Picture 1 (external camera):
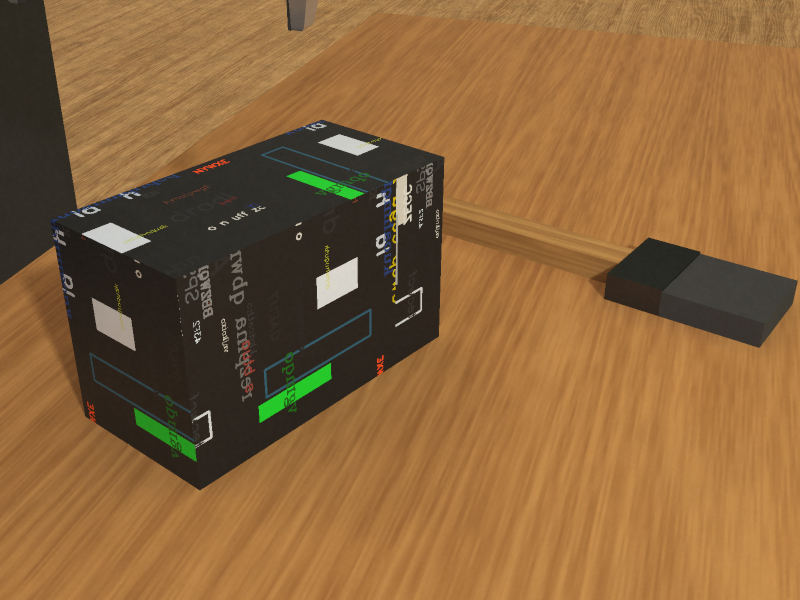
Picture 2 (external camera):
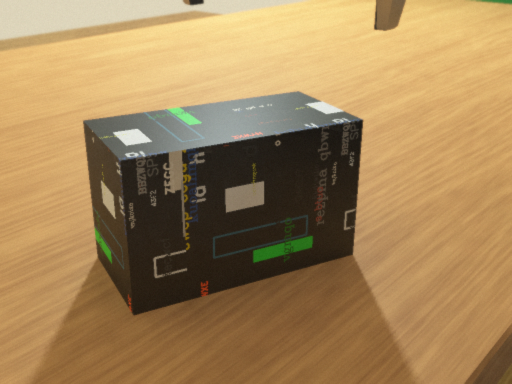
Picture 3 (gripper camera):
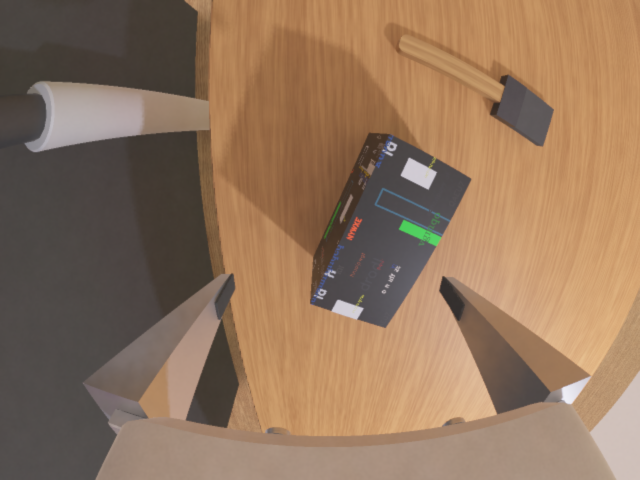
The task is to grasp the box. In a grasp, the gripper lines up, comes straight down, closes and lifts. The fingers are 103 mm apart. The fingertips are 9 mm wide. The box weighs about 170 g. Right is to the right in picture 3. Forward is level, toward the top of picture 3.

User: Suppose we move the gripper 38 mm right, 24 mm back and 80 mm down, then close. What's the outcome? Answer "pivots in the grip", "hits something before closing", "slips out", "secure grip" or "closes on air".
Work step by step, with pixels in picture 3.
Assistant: Open fingertips: [315, 256] and [441, 258]
Their height above the table: 59 mm
Way in: clear.
The fingers overlap it by 22 mm from their tips.
Width at the pads: 71 mm
Once gripped, the pads press on it about 20° from head-on.
Weight: about 170 g
Center of mass: [379, 225], 23 mm horizontally from the middle of where it's gripped
The pads can hold that.
Answer: secure grip

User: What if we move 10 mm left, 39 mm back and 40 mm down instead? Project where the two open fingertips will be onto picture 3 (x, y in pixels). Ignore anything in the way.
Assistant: [244, 300] and [395, 303]

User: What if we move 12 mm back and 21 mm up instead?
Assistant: [226, 326] and [450, 327]

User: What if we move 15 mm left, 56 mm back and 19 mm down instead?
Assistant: [234, 338] and [391, 342]

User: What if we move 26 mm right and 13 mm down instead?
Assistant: [288, 269] and [471, 270]

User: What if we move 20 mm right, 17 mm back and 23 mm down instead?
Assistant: [281, 286] and [451, 286]

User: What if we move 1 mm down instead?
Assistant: [235, 280] and [439, 282]

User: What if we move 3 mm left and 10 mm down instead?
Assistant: [233, 271] and [428, 274]

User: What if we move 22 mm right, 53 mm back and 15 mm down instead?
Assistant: [287, 341] and [444, 338]
